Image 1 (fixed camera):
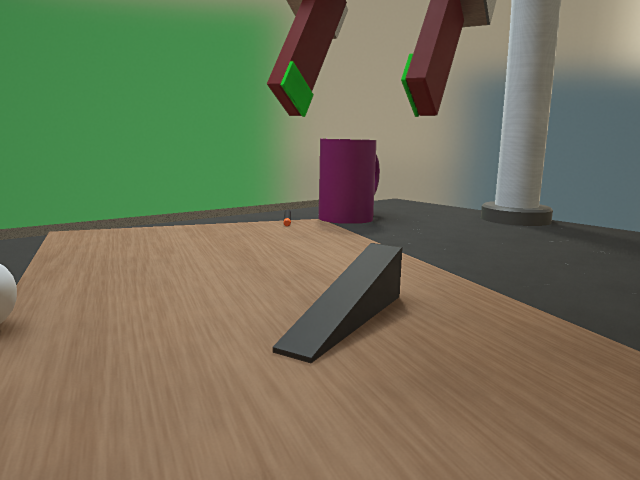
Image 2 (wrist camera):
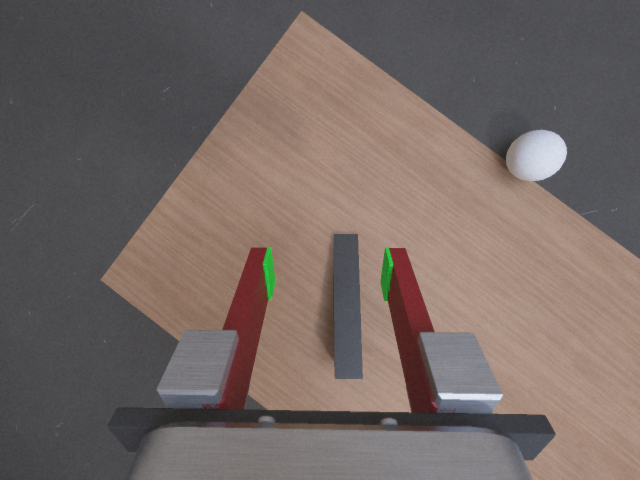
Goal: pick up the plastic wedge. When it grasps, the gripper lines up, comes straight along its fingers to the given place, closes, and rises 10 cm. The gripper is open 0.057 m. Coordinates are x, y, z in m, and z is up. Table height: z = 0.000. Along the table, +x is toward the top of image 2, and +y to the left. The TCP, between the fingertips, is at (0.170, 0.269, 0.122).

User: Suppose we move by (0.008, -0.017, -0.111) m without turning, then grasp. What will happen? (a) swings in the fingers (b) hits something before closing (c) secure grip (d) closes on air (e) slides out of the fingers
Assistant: c

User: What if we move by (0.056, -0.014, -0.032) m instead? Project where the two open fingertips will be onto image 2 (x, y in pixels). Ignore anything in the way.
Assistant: (304, 172) and (395, 172)

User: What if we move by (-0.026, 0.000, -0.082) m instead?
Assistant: (291, 289) and (363, 290)

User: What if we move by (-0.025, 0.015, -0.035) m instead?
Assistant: (260, 298) and (349, 299)

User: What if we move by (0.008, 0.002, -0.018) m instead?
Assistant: (275, 248) and (373, 248)

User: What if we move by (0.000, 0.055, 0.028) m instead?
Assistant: (137, 269) and (266, 269)

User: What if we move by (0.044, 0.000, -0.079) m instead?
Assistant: (291, 200) and (364, 200)

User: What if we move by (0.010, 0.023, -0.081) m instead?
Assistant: (263, 244) and (335, 245)

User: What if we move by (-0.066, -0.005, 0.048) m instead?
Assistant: (264, 452) and (420, 455)
